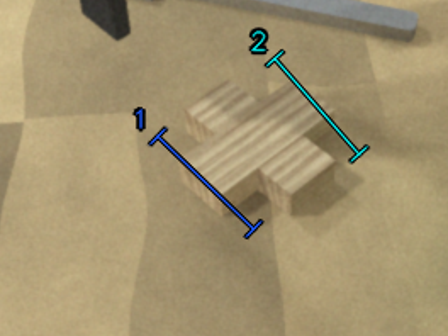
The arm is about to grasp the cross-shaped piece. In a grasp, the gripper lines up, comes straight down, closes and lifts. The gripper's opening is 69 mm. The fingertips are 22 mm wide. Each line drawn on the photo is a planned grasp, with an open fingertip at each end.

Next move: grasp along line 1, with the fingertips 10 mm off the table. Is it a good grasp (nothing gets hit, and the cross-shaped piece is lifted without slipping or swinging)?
Yes
